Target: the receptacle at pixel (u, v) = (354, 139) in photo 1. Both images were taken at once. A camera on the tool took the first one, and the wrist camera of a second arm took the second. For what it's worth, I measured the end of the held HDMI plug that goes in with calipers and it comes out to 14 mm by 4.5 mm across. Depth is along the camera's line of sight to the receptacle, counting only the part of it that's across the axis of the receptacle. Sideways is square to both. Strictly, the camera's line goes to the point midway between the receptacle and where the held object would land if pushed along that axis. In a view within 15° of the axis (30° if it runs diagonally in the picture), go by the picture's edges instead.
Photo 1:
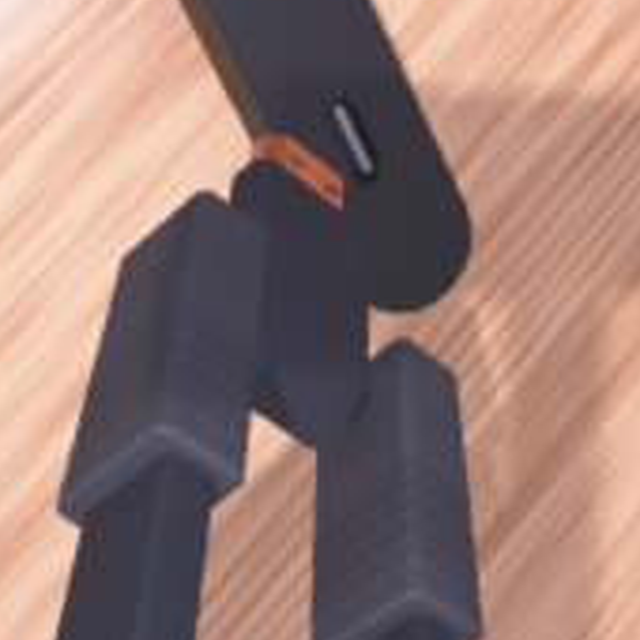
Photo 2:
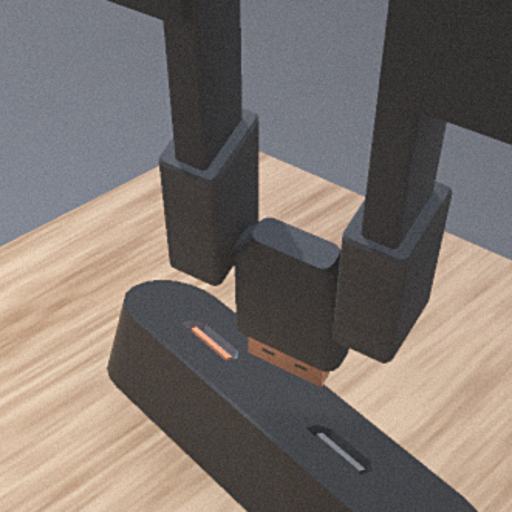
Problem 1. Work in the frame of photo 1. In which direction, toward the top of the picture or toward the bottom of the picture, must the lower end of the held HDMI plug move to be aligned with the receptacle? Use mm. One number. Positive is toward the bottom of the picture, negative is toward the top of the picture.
-6.2
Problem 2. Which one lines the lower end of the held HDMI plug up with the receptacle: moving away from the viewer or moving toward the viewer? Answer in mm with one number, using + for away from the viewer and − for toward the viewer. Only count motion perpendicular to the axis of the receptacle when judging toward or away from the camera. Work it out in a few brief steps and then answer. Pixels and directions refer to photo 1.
Photo 1: tip at (303, 166), receptacle at (354, 139)
Photo 2: tip at (290, 360), receptacle at (341, 448)
Let g be the gap along the axis, d the offset away from photo 1's camera, and s the offset downward in photo 1
s ≈ 6.2 mm
In photo 1 it looks -5.0 mm out along the axis: 0.4 g + 0.92 d - 0.04 s = -5.0
In photo 2 it looks 11.7 mm out along the axis: 0.82 g + 0.03 d - 0.57 s = 11.7
Solving: g = 19.1 mm, d = -13.5 mm
=> 13.5
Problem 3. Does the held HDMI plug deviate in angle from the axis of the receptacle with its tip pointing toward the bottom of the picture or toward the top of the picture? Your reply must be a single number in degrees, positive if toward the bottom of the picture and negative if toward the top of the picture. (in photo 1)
-32
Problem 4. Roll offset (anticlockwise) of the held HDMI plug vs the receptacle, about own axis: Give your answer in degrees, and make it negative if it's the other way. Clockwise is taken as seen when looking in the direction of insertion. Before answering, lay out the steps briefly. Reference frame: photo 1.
Across its tip, its midline runs from (263, 134) to (341, 196)
Matched to the receptacle, that would run from (281, 124) to (323, 206)
So it's rolled about 24° anticlockwise
=> 24
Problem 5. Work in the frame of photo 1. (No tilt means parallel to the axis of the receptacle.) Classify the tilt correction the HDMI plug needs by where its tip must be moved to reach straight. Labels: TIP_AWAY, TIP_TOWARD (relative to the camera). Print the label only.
TIP_TOWARD
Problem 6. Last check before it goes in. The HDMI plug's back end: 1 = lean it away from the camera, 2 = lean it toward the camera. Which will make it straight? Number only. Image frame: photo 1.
1
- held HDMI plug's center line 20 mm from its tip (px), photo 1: (296, 268)
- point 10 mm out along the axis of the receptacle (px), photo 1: (380, 150)
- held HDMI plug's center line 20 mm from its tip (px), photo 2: (292, 307)
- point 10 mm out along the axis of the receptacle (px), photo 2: (357, 406)
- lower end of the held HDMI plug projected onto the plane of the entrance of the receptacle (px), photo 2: (262, 442)
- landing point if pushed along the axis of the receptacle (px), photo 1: (259, 144)
